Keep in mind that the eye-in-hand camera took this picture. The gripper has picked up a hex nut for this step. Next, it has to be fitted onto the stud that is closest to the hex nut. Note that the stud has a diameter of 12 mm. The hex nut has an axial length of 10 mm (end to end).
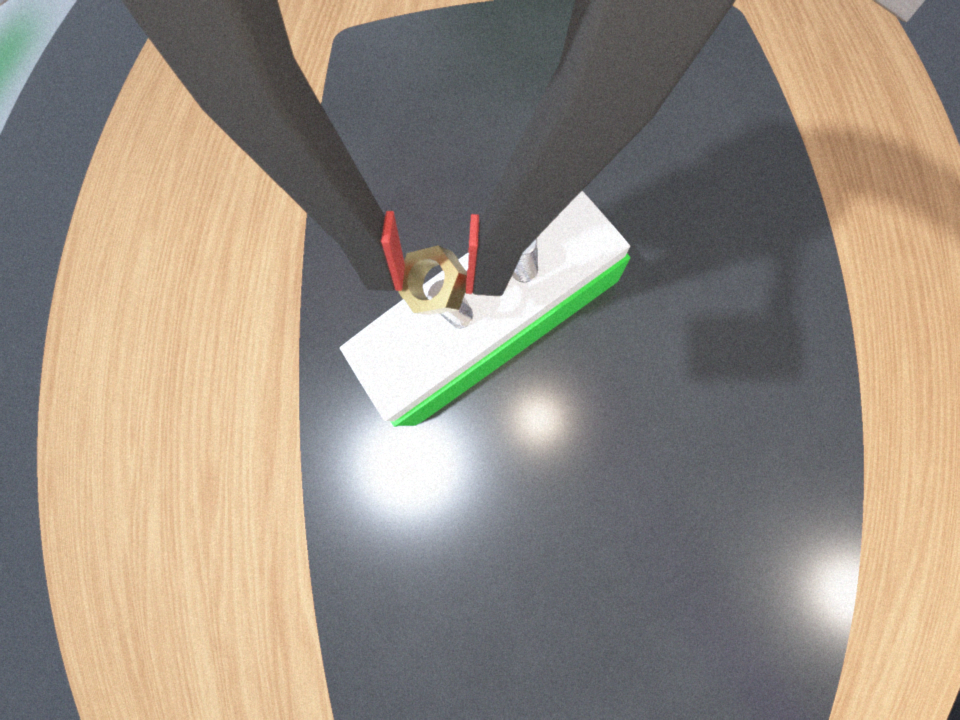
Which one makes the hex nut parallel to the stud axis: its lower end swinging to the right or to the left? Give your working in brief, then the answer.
Lower end at (440,283)
10 mm back along its center line: (425,279)
If it were straight, that would be at (433,274)
The difference has a component of 8.0 px to the left
At about 3.21 px/mm, that's 8.0 / 3.21 = 2.5 mm
Its rear end leans asin(2.5 / 10) = 14° that way, so its lower end points to the right
=> Left
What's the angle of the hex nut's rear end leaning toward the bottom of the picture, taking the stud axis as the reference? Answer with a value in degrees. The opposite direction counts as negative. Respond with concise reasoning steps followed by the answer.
Lower end at (440,283)
10 mm back along its center line: (425,279)
If it were straight, that would be at (433,274)
The difference has a component of 4.6 px toward the bottom of the picture
At about 3.12 px/mm, that's 4.6 / 3.12 = 1.5 mm
Its rear end leans asin(1.5 / 10) = 9° that way, so its lower end points toward the top of the picture
=> +9
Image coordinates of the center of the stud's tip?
(443,294)
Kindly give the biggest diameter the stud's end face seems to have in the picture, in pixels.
33
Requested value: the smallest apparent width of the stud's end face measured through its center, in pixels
30
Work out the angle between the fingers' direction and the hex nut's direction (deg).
30
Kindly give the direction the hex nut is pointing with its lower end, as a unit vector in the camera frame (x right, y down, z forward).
[0.38, -0.02, 0.93]
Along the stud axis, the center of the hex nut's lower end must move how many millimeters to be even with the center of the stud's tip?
12.1 mm
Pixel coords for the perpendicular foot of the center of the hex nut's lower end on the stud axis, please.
(435,284)
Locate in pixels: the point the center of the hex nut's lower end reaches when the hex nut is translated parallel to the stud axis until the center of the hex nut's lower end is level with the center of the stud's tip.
(448,294)
